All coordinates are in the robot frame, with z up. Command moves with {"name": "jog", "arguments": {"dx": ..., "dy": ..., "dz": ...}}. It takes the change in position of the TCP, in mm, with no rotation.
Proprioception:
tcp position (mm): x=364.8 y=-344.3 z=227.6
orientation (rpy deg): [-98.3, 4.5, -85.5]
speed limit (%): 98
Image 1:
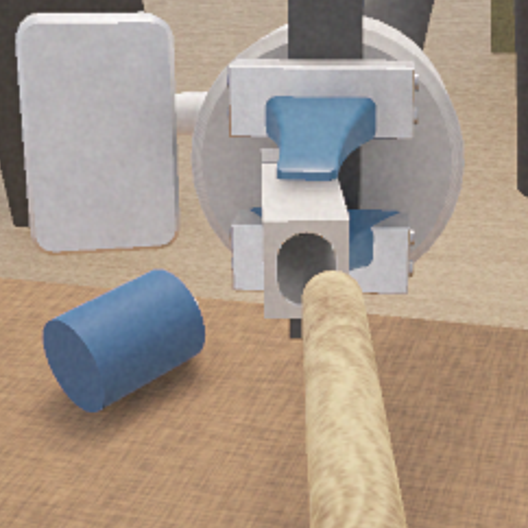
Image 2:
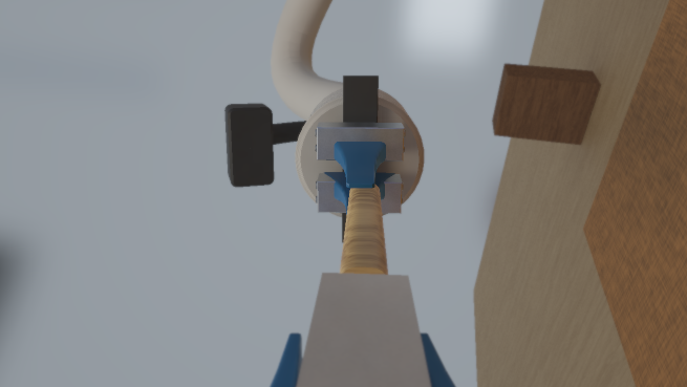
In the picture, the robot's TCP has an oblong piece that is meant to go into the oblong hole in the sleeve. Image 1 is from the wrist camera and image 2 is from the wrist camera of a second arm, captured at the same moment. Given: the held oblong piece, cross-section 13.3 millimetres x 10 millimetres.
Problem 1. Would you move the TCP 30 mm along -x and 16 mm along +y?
{"name": "jog", "arguments": {"dx": -30.0, "dy": 16.0, "dz": 0.0}}
